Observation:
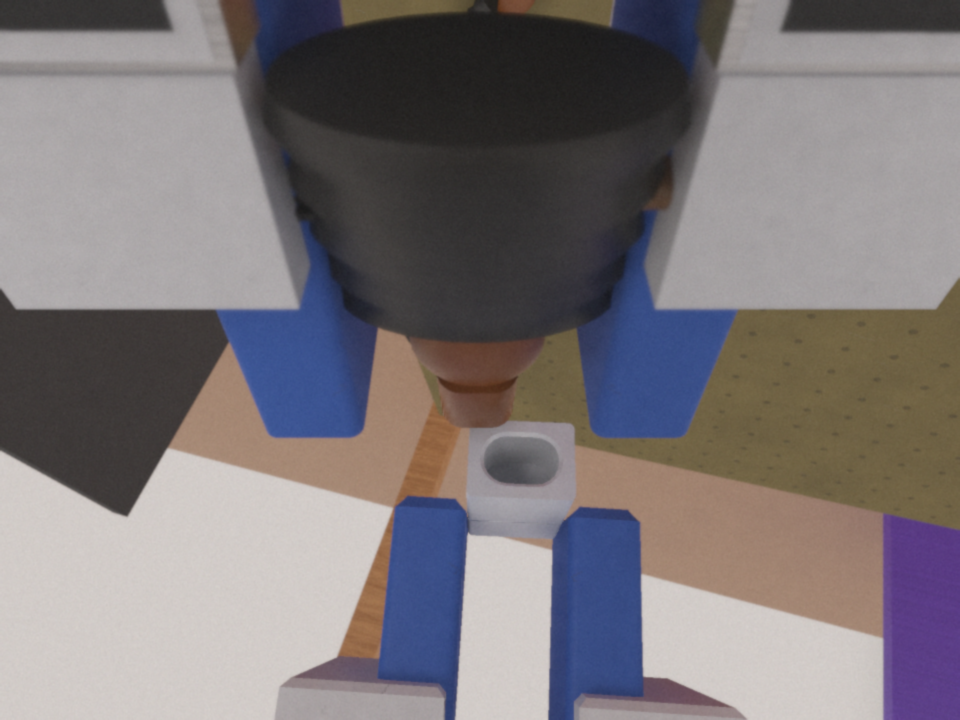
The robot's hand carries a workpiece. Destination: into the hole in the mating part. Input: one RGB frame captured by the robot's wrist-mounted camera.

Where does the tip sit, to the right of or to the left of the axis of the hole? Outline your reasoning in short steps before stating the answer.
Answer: Tip at (477, 407), hole at (521, 458)
Gap along the axis ≈ 0.4 mm
Pushed straight in, it lands at (477, 408)
Its miss has a component of 48.9 px to the left
Scale that way ≈ 7.33 px/mm
Offset = 48.9 / 7.33 = 6.7 mm
Answer: left

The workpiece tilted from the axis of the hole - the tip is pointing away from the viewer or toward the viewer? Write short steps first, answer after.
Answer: If it were straight, the workpiece would be seen about 23° from end-on
It's seen about 18° from end-on
Its tail end leans 23 - 18 = 5° toward the viewer, so its tip points away from the viewer
Answer: away

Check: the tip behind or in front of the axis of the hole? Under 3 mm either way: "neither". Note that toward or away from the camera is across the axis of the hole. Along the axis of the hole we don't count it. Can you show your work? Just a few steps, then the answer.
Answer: Tip at (477, 407), hole at (521, 458)
Gap along the axis ≈ 0.4 mm
Pushed straight in, it lands at (477, 408)
Its miss has a component of 45.6 px away from the viewer
Scale that way ≈ 6.88 px/mm
Offset = 45.6 / 6.88 = 6.6 mm
Answer: behind

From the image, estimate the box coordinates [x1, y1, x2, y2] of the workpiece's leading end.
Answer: [444, 387, 510, 428]

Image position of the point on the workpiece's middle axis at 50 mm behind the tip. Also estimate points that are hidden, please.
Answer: (477, 179)

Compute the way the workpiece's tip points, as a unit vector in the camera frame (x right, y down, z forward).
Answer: [0.00, 0.37, 0.93]
